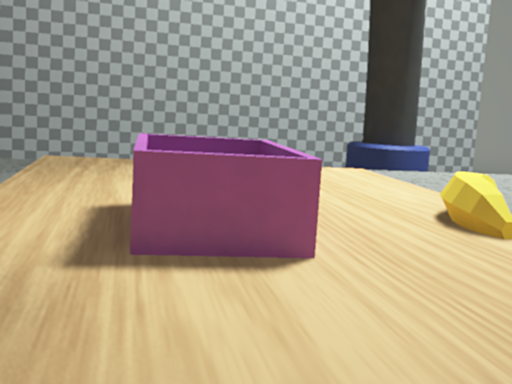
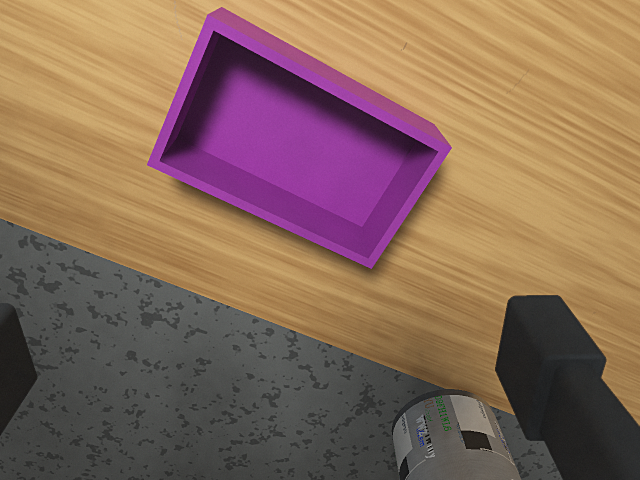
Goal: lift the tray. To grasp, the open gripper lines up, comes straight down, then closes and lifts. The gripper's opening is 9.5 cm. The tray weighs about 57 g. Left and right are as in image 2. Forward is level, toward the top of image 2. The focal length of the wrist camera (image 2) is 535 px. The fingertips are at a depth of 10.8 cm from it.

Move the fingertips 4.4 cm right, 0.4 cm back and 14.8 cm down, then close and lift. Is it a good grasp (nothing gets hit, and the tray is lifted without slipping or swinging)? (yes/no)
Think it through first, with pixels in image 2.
Open fingertips: (283, 140) and (493, 137)
Their height above the table: 1.0 cm
Way in: clear.
The fingers overlap it by 2.5 cm from their tips.
Width at the pads: 1.8 cm
Once gripped, the pads press on it about 20° from head-on.
Weight: about 57 g
Center of mass: (299, 140), 5.6 cm horizontally from the middle of where it's gripped
The pads can hold that.
Answer: yes

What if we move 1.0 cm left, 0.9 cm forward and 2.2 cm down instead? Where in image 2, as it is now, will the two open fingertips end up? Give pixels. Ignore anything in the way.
(16, 249) and (431, 244)
